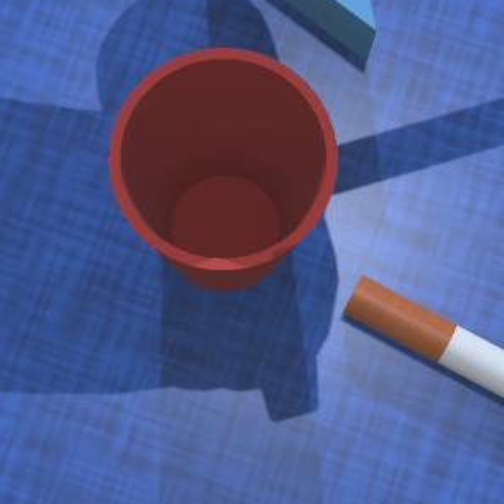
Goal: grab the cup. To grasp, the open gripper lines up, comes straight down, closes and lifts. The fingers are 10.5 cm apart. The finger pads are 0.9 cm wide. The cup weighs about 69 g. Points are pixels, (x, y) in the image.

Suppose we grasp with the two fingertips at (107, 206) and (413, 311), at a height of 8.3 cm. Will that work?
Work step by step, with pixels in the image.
Way in: clear.
The fingers overlap it by 3.0 cm from their tips.
They meet a corner or a slope.
That's too steep for friction to hold.
Answer: No
